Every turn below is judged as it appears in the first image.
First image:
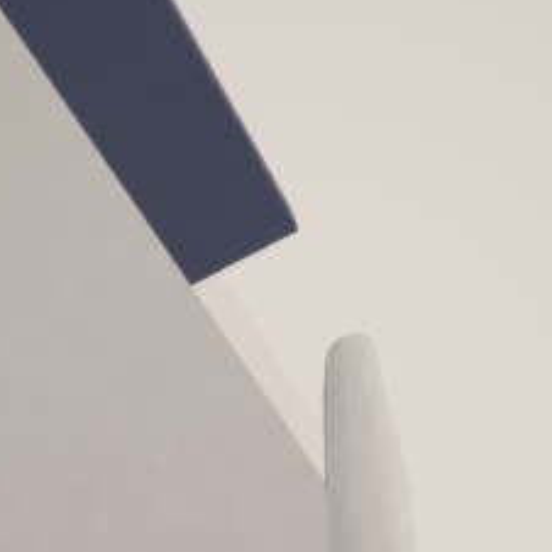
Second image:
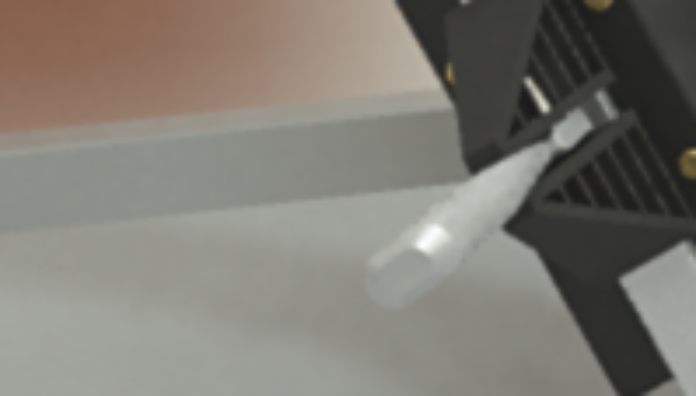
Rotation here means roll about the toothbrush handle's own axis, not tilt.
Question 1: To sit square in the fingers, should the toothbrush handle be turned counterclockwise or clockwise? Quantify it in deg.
counterclockwise, 5°
